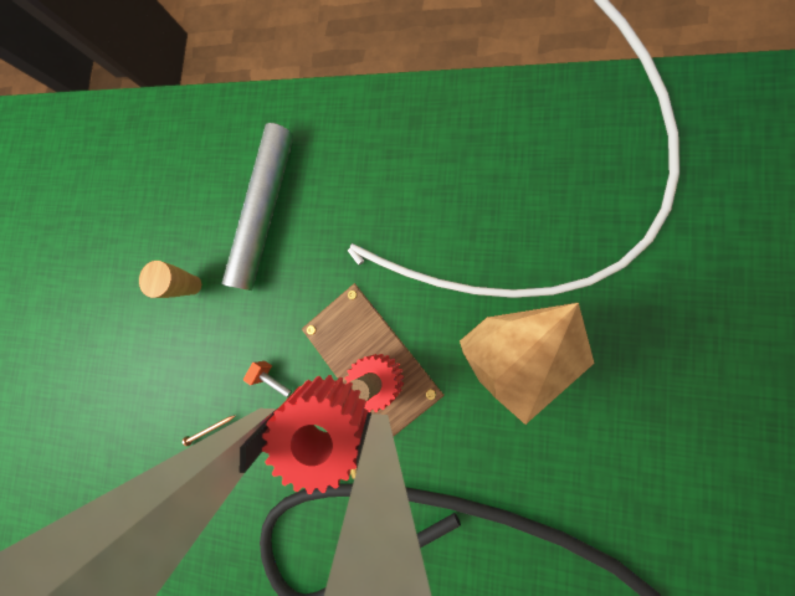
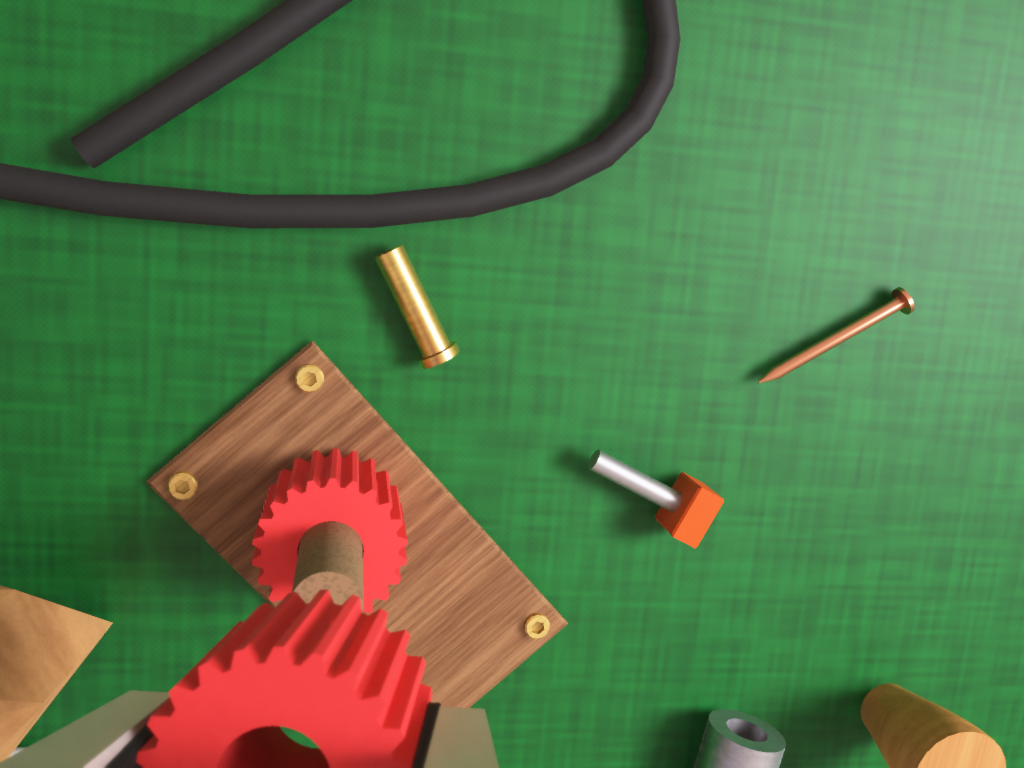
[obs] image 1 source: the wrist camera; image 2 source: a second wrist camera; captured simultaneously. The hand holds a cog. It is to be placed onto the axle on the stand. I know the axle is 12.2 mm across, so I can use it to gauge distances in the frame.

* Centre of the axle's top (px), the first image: [356, 392]
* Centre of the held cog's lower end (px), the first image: [328, 415]
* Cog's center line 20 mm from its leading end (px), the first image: [314, 440]
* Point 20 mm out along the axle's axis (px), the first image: [342, 401]
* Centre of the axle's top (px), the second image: [326, 605]
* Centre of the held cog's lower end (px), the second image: [319, 701]
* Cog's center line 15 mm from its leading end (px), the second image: [291, 751]
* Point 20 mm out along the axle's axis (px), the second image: [322, 662]
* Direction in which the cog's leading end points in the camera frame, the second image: [0.01, -0.05, 1.00]
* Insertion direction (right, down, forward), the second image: [-0.16, -0.18, 0.97]
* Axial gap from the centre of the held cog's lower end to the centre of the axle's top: 34.4 mm
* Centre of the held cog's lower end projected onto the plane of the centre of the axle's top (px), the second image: [327, 595]
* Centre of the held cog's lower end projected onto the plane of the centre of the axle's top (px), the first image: [356, 396]

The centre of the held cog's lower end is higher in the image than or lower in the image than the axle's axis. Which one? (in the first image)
Lower

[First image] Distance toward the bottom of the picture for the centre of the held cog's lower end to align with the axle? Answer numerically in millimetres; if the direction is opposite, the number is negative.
-1.9

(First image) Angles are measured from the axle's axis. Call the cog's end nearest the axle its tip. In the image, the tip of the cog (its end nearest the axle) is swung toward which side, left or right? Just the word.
left

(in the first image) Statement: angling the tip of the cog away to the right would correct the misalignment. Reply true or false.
true

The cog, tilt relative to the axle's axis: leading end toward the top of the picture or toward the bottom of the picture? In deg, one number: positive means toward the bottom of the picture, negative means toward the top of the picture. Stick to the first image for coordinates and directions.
-8

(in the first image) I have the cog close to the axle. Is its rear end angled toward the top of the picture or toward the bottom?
Bottom

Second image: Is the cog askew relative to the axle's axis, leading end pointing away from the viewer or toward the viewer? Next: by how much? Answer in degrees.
Away, 7 degrees

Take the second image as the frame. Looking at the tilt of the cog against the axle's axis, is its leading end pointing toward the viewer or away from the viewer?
Away

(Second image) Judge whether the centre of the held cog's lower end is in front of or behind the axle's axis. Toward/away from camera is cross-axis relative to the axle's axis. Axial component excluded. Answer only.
In front
